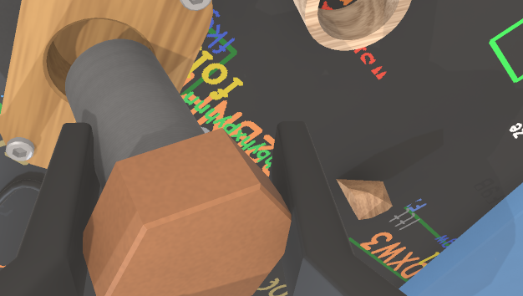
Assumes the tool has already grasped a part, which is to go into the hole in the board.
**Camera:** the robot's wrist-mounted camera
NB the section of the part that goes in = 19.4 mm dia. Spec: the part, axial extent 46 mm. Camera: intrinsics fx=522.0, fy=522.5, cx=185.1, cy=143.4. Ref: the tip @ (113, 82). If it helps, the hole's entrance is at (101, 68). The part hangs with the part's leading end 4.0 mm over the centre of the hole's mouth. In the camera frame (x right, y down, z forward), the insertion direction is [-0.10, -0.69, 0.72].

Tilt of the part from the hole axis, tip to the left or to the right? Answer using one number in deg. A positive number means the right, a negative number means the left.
-16

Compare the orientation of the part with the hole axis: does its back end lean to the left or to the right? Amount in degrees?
16 degrees right

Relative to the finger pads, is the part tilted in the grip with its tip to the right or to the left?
Left

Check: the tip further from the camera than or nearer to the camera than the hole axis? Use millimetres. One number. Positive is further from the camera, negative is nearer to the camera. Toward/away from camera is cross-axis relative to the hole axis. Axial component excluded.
0.4

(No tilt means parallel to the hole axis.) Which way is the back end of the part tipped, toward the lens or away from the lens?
Toward the lens

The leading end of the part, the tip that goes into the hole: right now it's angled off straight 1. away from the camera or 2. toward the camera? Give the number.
1

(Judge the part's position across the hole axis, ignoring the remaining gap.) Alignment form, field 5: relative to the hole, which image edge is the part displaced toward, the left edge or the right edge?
Right edge

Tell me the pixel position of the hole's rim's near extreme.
(101, 21)

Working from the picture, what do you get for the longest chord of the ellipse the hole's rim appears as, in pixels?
108

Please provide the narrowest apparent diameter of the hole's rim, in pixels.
88

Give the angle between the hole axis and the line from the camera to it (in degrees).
35

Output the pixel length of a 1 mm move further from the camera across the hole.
4.1

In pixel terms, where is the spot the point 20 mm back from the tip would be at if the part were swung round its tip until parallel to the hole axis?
(113, 152)

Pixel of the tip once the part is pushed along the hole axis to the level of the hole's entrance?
(114, 70)
